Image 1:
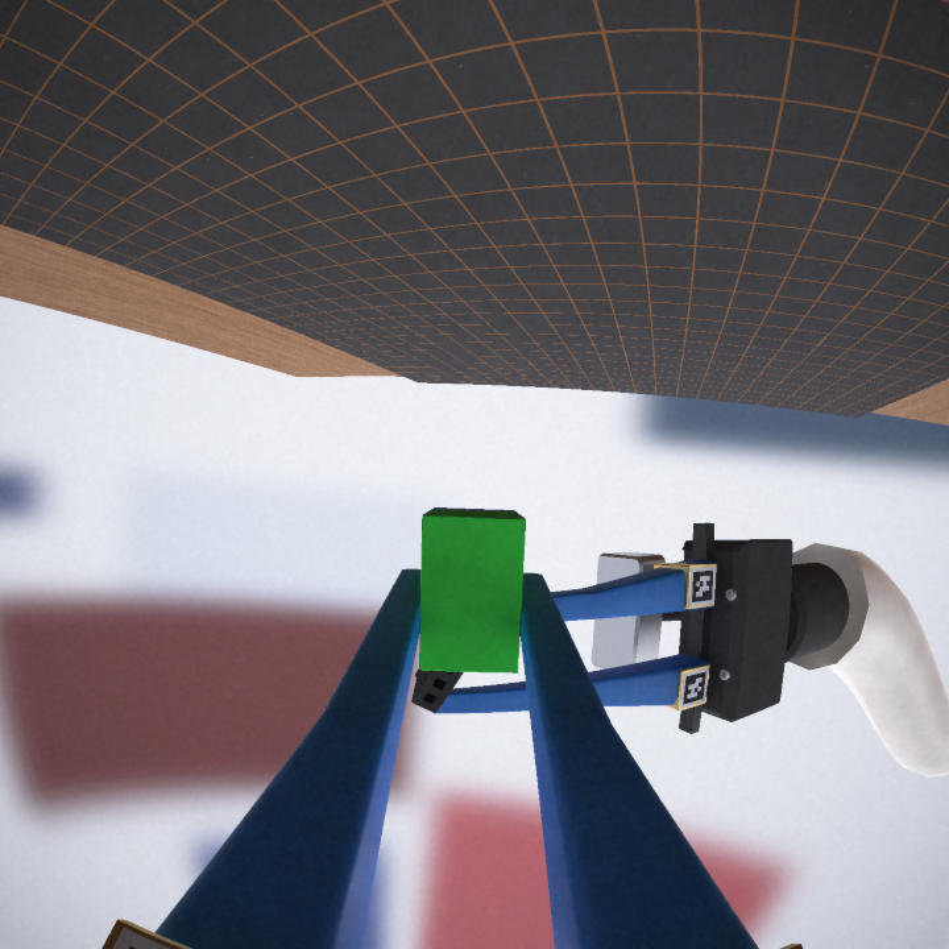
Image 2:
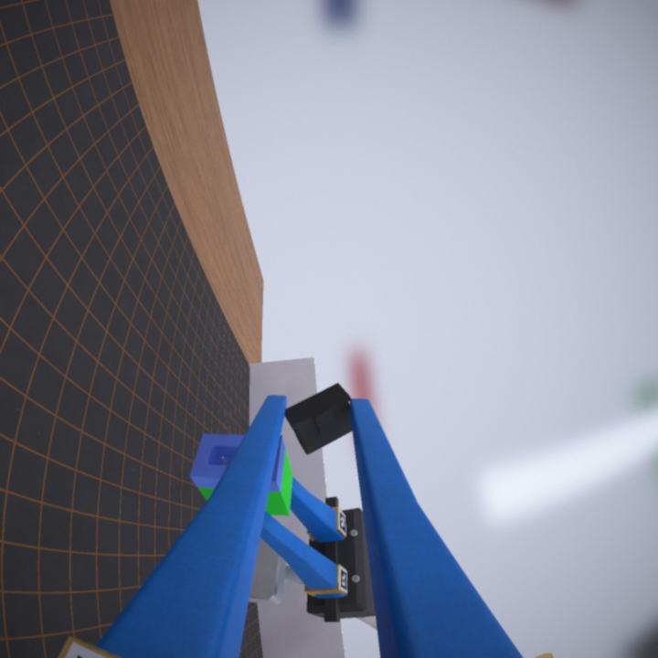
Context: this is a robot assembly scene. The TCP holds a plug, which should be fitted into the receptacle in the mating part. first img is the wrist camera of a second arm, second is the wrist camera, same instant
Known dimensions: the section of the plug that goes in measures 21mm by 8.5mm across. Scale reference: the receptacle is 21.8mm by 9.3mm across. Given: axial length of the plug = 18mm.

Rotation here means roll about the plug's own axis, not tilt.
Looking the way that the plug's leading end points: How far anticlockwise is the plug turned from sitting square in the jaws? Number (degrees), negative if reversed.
27
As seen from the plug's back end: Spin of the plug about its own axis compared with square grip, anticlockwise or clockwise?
anticlockwise
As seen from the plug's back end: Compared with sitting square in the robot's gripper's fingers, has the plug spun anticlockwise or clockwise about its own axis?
anticlockwise
